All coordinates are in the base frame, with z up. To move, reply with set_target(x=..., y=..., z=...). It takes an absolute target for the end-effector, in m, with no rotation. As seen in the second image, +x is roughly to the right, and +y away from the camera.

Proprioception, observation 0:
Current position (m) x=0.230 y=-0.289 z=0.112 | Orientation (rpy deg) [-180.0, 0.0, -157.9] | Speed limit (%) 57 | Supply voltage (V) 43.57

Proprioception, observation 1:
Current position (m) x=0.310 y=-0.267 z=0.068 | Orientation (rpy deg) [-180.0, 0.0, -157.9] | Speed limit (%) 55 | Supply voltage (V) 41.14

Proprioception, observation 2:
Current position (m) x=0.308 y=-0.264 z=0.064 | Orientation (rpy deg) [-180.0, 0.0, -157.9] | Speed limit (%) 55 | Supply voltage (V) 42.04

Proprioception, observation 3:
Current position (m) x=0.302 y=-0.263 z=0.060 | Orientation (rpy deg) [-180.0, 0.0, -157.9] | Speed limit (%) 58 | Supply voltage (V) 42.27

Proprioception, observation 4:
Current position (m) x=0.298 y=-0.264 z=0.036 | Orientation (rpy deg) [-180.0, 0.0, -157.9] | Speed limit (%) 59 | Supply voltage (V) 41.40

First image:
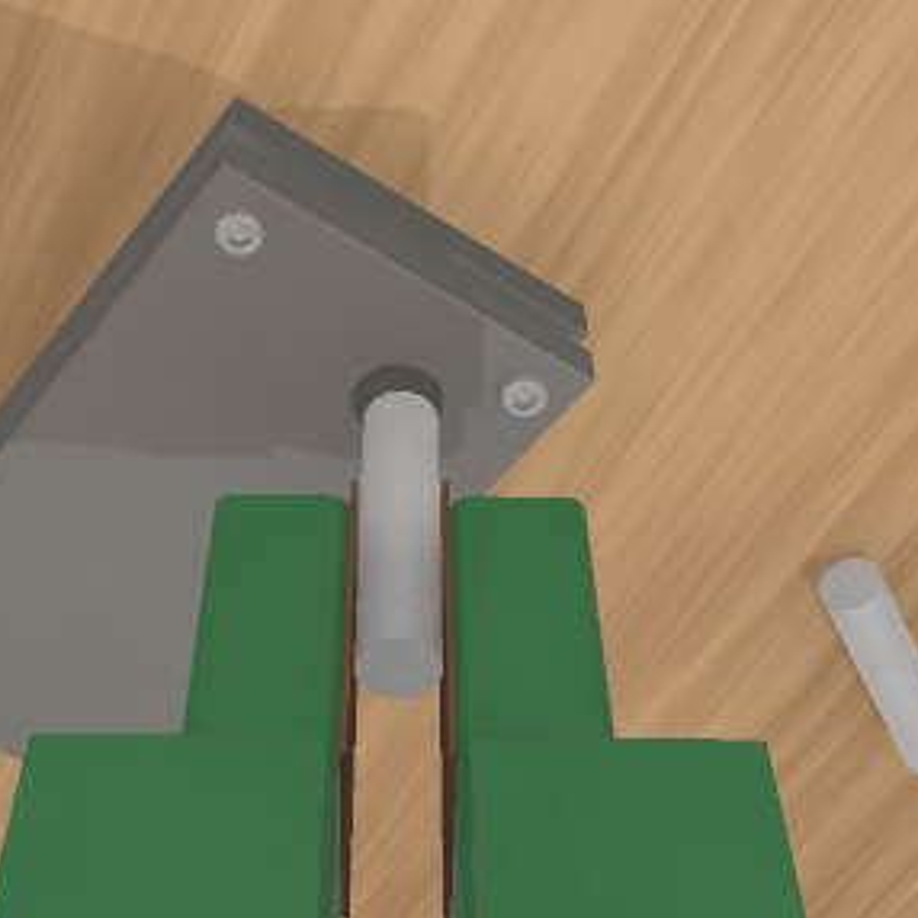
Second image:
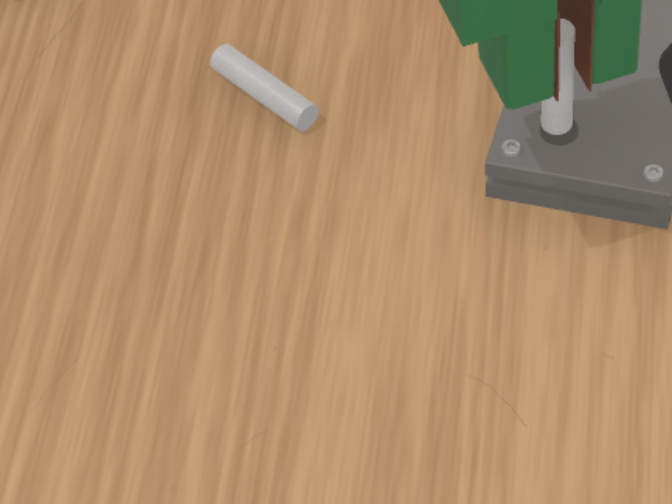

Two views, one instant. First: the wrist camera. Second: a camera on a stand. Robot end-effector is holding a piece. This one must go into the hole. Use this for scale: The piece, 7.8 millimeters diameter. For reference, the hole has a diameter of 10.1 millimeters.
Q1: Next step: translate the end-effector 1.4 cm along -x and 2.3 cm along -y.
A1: set_target(x=0.284, y=-0.287, z=0.036)
